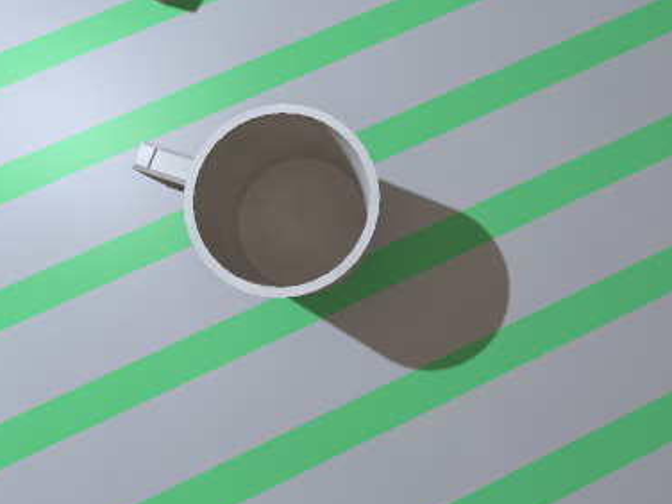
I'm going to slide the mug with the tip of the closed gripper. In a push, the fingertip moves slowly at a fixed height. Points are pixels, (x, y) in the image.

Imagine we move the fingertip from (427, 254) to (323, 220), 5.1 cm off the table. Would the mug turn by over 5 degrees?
No.
